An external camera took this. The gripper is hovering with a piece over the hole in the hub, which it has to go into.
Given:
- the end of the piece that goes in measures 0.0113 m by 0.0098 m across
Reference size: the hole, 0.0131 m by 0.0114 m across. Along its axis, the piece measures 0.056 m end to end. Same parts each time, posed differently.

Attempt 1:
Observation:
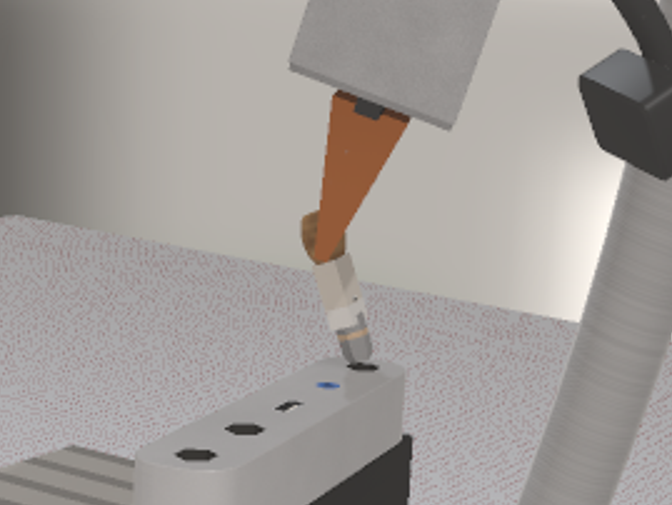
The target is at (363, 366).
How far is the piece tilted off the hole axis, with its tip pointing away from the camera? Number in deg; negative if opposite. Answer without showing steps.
-4

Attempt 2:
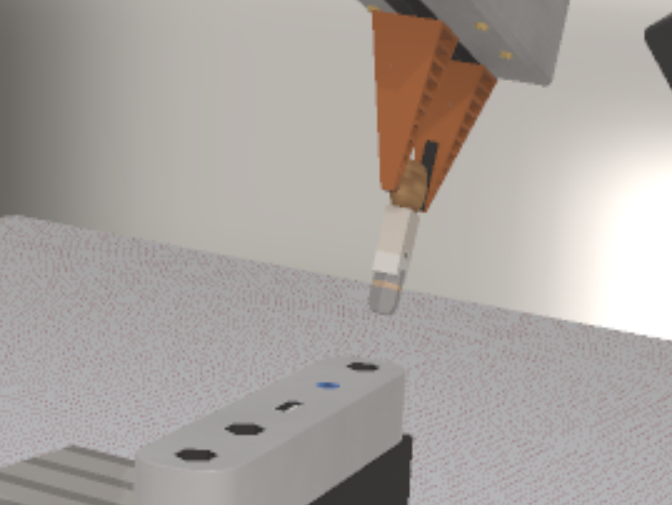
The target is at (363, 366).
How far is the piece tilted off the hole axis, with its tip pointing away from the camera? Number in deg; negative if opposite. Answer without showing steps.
-17

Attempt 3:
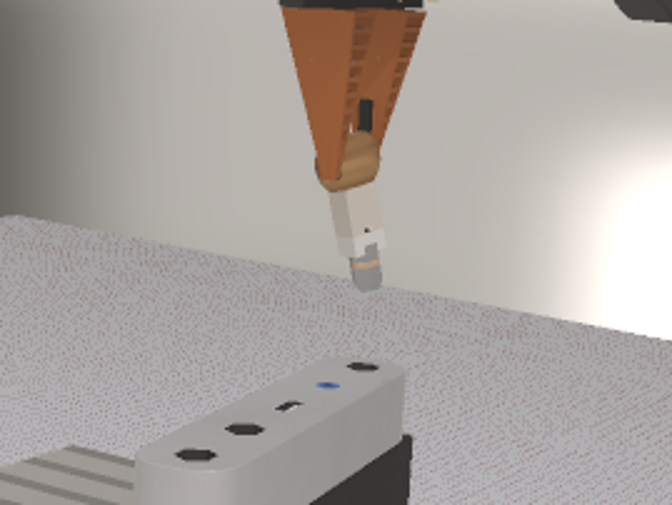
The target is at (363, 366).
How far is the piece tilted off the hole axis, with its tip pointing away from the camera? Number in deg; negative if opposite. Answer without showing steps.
4

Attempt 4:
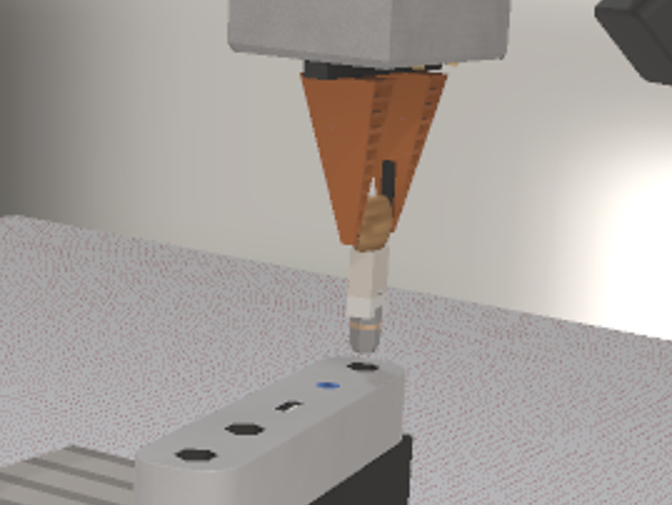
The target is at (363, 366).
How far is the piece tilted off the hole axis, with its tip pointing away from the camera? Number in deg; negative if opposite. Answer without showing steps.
0

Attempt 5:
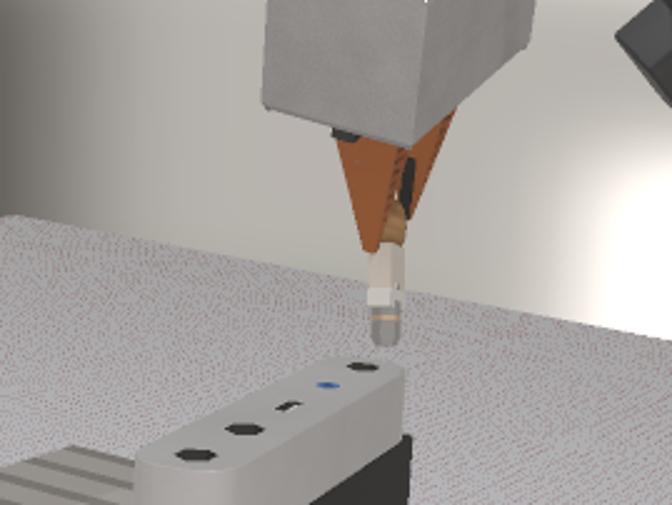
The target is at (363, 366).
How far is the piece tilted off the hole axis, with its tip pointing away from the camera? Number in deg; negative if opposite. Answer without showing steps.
-19

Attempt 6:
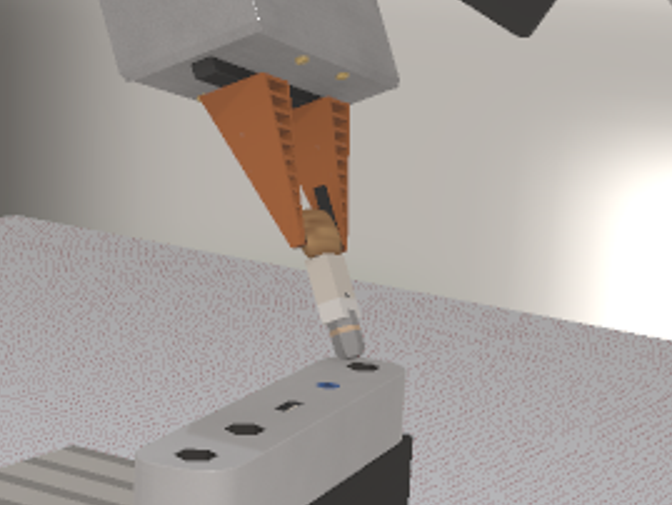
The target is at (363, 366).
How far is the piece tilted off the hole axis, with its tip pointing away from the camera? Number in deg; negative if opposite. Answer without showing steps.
-21

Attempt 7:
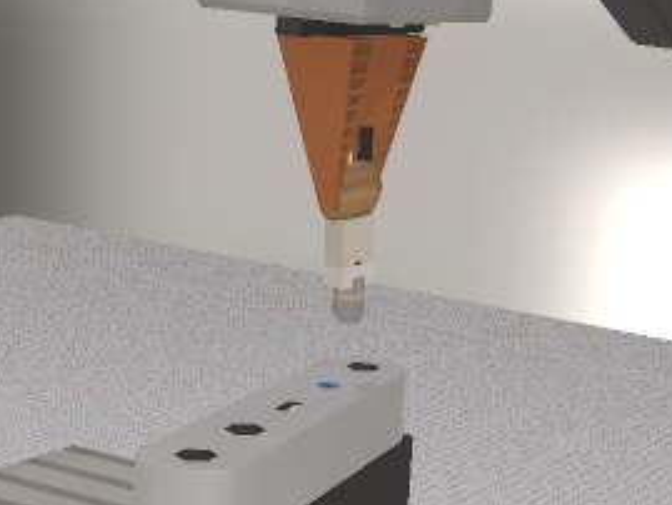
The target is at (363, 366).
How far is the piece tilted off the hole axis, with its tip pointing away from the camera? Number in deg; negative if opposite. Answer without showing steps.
5

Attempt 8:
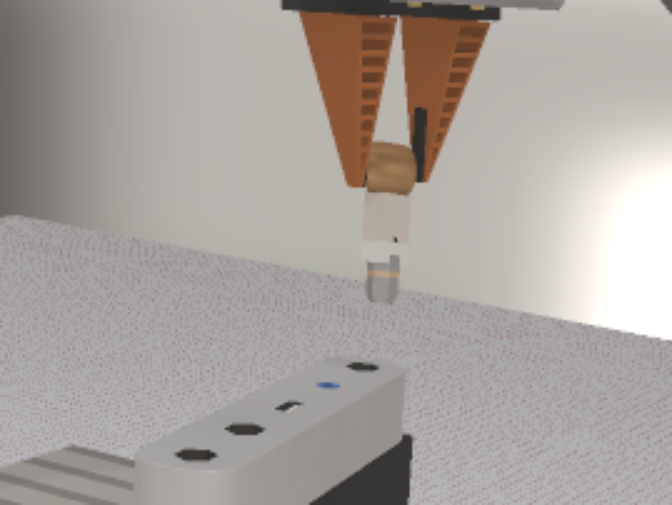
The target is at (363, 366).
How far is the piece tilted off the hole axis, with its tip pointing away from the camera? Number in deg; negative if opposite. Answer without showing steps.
-12
